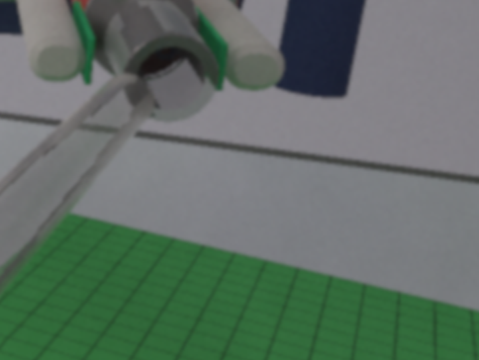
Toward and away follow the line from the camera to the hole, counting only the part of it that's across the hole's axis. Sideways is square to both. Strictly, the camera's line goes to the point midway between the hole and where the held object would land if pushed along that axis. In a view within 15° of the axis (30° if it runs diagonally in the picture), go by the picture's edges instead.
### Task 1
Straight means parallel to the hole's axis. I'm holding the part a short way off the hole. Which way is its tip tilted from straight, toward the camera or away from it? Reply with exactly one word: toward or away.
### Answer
away

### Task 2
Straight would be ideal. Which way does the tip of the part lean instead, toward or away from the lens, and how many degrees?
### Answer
Away from the lens, 13.0°

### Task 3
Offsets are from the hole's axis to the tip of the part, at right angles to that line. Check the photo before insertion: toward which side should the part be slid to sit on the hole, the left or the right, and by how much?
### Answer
The right, 9.2 mm

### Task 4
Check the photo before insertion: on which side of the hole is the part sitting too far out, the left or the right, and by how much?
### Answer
The left, 9.2 mm

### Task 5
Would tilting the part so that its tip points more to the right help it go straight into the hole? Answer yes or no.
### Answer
no
